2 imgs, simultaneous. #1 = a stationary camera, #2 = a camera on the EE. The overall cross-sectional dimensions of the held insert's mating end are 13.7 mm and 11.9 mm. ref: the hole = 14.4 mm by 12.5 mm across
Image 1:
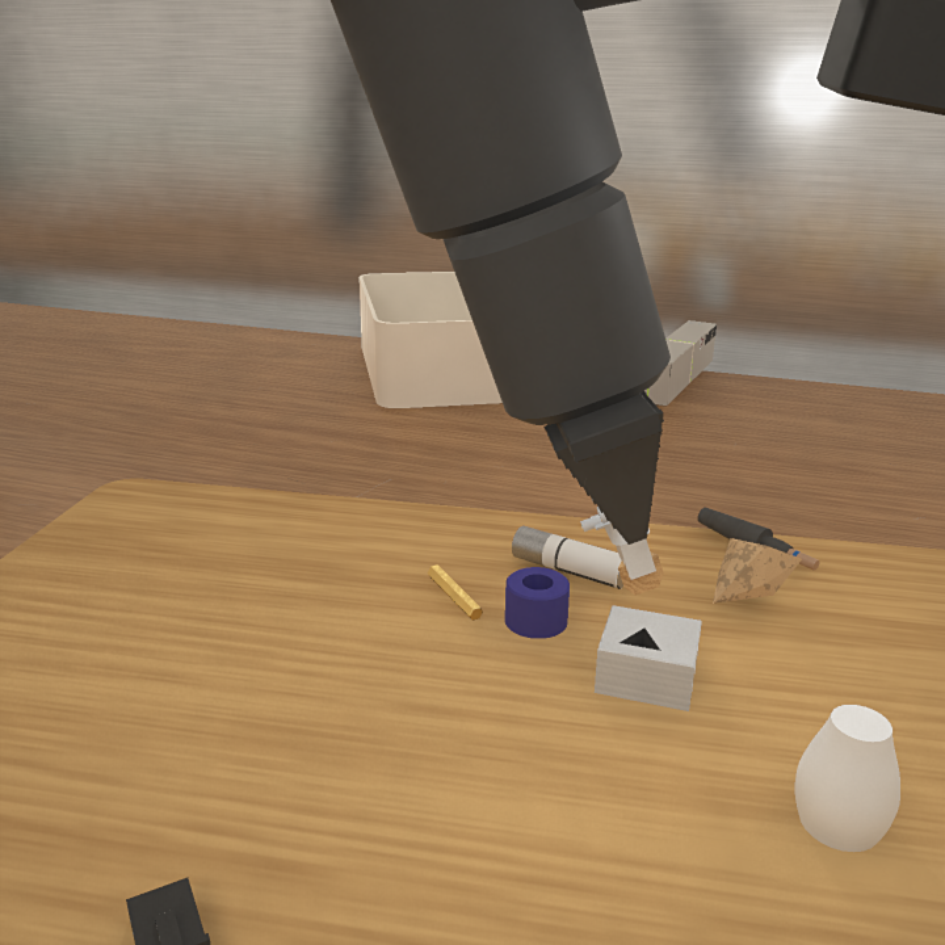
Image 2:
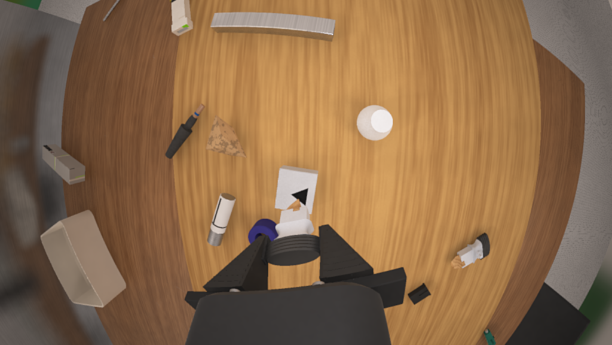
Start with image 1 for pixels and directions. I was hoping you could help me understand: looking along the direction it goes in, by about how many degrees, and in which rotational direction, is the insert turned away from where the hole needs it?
22° counterclockwise
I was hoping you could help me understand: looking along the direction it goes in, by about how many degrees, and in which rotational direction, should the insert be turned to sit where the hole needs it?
22° clockwise
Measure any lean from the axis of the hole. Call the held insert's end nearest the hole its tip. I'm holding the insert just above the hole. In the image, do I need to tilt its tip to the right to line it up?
No
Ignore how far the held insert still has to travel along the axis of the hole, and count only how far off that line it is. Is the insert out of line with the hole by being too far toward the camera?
No
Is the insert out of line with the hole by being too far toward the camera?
No
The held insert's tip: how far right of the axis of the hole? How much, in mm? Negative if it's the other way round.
-0.5
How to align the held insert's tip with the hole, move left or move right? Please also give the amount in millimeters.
Right, 0.5 mm
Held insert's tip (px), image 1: [645, 587]
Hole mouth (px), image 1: [641, 640]
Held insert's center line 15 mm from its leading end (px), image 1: [633, 550]
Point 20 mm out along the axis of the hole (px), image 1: [646, 589]
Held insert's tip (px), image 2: [296, 204]
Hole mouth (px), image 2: [301, 196]
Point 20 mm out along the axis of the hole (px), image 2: [298, 203]
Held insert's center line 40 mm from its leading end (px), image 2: [293, 248]
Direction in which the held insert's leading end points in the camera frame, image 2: [0.01, -0.49, 0.87]
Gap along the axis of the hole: 19.6 mm
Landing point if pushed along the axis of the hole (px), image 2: [299, 196]
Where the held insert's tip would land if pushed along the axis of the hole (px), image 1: [640, 637]
